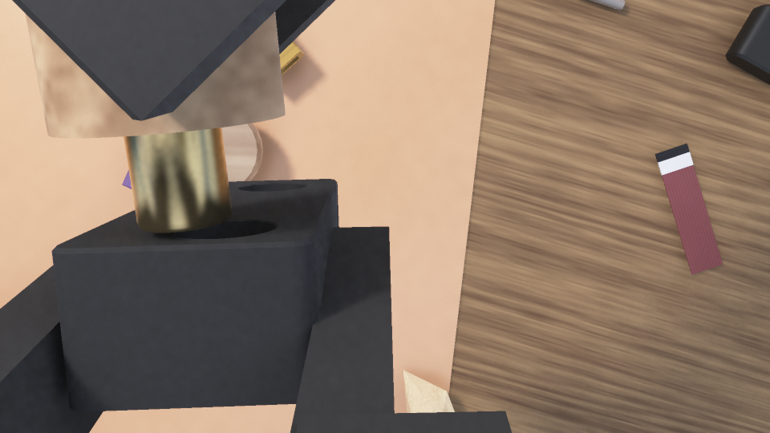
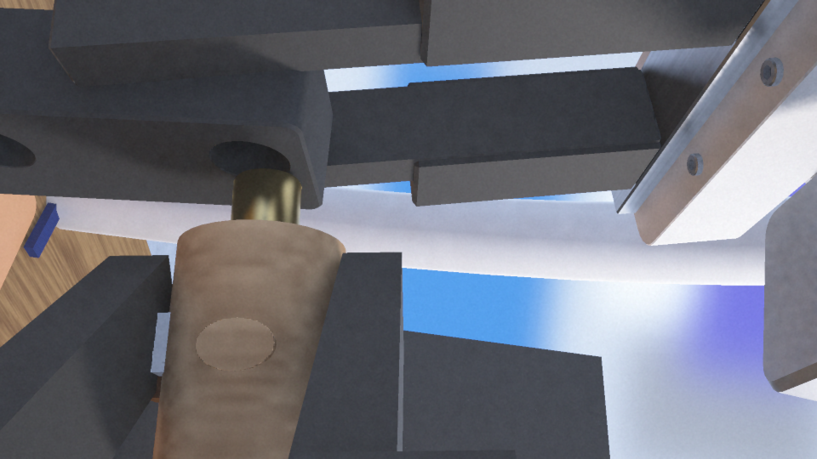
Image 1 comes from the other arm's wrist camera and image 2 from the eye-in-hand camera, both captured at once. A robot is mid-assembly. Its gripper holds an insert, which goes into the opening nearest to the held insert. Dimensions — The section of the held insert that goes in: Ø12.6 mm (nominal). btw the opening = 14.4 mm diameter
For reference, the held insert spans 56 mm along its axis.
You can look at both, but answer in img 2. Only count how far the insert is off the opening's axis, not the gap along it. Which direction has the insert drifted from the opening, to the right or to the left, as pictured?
It has drifted to the right.
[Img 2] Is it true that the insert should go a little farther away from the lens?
No
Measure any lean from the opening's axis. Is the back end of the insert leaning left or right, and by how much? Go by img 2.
Right, 4°
